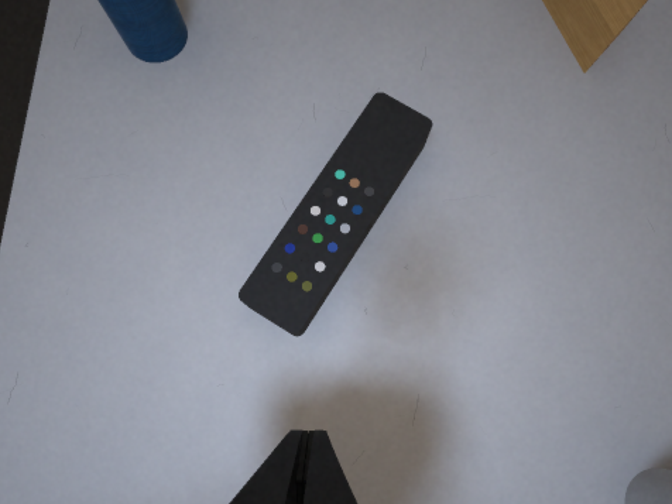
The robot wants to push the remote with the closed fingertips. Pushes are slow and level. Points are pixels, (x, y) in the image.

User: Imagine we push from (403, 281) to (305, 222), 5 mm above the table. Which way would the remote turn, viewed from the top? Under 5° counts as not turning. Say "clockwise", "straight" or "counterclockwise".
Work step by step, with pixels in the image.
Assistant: In the image, it goes mostly left.
The center of mass is at (339, 213).
The push's line passes below the center of mass.
Pushing left, below the center of mass, turns it clockwise.
Answer: clockwise
